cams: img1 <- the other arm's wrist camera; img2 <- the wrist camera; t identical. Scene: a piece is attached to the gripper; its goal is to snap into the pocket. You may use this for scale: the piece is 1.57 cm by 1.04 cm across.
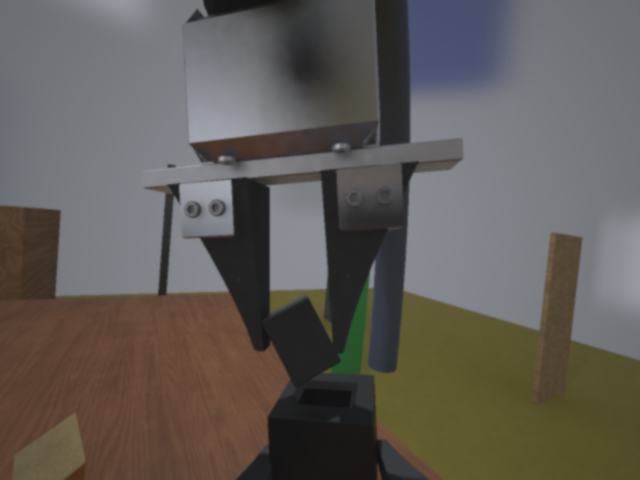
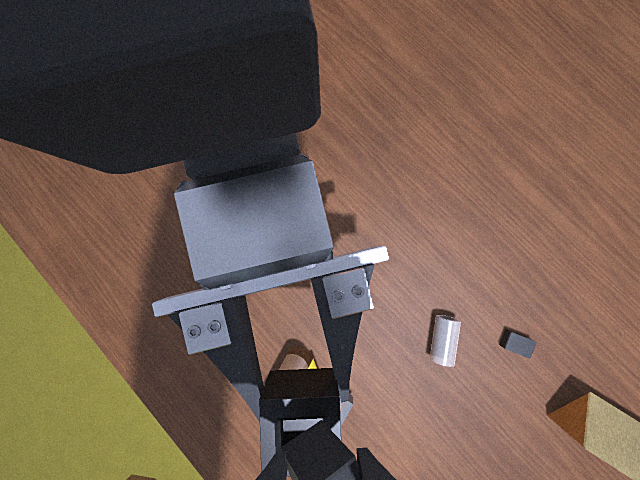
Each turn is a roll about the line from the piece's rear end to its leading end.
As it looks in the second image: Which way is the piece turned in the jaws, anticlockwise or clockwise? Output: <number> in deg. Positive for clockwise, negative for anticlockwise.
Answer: -17
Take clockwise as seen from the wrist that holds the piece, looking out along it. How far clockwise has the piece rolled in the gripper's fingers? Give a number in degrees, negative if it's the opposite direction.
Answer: -17
